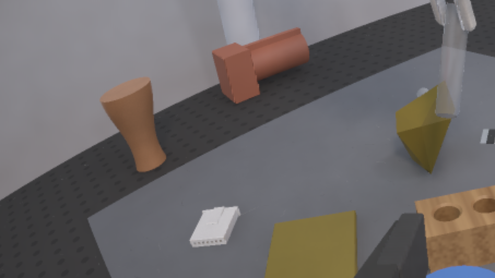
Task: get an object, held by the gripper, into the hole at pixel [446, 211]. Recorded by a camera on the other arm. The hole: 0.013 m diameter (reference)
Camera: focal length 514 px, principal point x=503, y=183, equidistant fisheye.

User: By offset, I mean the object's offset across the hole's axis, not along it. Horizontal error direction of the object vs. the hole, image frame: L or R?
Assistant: R
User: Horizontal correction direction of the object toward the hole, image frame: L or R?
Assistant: L
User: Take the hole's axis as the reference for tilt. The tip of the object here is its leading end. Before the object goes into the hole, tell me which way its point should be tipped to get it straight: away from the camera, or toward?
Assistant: Away
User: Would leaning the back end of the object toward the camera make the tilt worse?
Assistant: No
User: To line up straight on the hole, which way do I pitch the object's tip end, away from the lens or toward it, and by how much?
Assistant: Away from the lens, 12°
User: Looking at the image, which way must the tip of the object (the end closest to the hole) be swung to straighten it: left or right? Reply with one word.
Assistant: right
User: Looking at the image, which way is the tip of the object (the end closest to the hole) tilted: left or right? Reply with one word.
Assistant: left
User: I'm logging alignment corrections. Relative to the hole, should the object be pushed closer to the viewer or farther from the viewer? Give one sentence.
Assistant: It should be pushed closer to the viewer.
